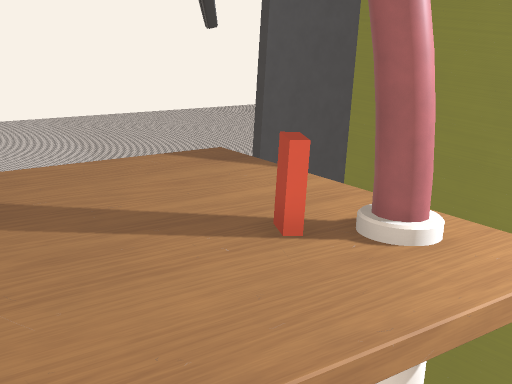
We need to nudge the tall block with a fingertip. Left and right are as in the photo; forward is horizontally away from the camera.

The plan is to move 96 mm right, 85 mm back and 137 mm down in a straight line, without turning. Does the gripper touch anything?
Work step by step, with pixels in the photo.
Path of the gripper's tip: [211, 27] to [295, 175]
Height above the table: 194 mm to 57 mm
After 140 mm, a finger hits the tall block at [280, 134].
Answer: Yes
